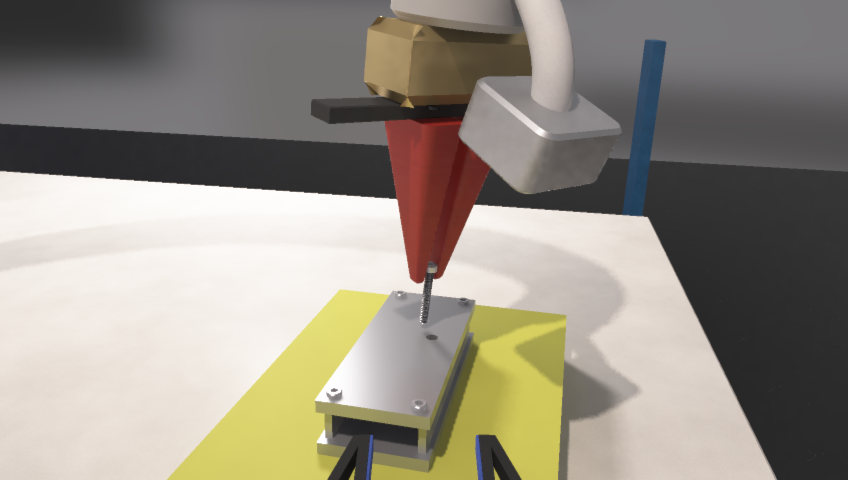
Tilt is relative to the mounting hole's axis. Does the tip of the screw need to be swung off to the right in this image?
Yes.
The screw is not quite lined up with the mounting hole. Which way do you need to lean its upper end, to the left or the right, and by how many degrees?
To the left, 5°
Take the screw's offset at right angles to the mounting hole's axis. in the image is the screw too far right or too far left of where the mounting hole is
too far left
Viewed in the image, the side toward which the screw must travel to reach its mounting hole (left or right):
Right
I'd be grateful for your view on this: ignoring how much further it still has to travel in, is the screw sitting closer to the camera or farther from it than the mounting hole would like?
farther
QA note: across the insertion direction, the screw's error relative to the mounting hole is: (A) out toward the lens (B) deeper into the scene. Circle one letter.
B
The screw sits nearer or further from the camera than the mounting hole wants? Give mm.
Further, 9.0 mm.
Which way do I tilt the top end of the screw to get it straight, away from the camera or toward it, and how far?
Away from the camera, 4 degrees
